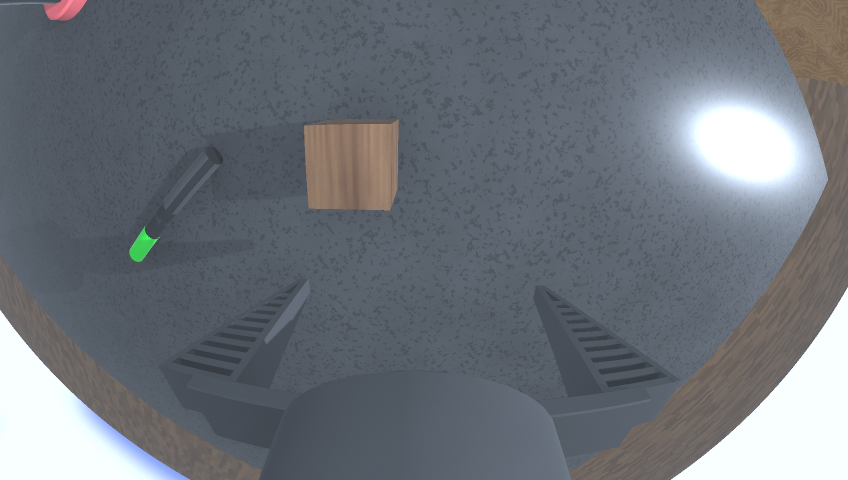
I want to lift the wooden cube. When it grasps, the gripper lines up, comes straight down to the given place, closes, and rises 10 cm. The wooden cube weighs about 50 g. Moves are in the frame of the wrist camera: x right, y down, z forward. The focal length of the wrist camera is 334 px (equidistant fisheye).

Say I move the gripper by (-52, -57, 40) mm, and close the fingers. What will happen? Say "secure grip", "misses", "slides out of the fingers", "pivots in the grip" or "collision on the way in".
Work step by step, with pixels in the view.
Open fingertips: (252, 177) and (417, 176)
Their height above the table: 26 mm
Way in: clear.
The fingers overlap it by 17 mm from their tips.
Width at the pads: 44 mm
Once gripped, the pads press on it head-on.
Weight: about 50 g
Center of mass: (355, 160), 8 mm horizontally from the middle of where it's gripped
The pads can hold that.
Answer: secure grip
